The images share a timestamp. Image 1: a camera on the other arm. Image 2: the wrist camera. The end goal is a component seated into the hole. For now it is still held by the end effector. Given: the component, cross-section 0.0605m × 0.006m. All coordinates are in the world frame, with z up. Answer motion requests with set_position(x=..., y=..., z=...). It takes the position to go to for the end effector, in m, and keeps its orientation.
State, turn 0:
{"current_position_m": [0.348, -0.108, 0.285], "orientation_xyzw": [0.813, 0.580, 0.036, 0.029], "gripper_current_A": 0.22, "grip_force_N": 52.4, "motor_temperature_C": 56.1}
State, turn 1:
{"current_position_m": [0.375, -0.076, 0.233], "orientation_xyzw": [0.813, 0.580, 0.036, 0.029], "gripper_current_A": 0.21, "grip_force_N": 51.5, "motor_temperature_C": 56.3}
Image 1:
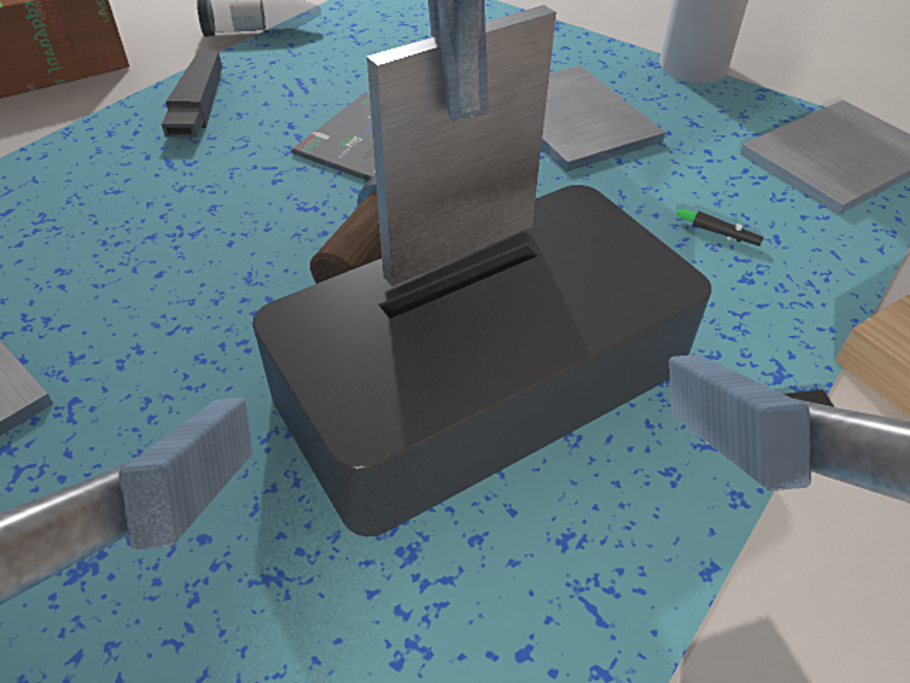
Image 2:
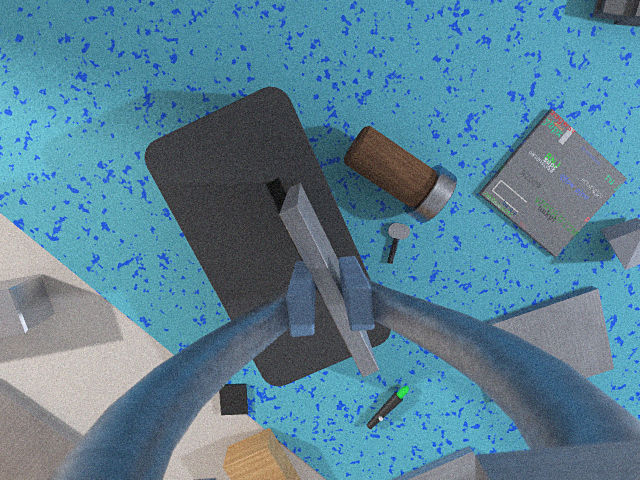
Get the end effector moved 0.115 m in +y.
set_position(x=0.375, y=0.039, z=0.233)
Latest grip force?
51.5 N
